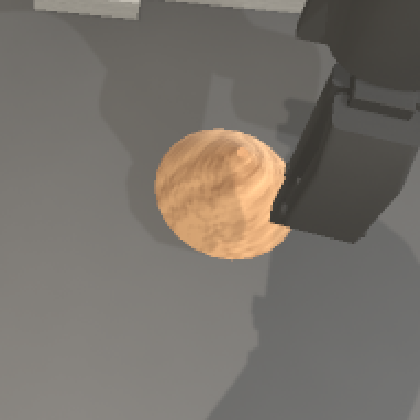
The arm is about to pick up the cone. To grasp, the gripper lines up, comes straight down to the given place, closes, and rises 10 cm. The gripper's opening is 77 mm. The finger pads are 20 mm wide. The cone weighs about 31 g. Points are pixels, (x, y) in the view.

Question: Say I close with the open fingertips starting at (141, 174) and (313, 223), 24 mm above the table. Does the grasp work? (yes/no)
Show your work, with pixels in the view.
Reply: Way in: clear.
The fingers overlap it by 12 mm from their tips.
They meet a corner or a slope.
That's too steep for friction to hold.
Answer: no
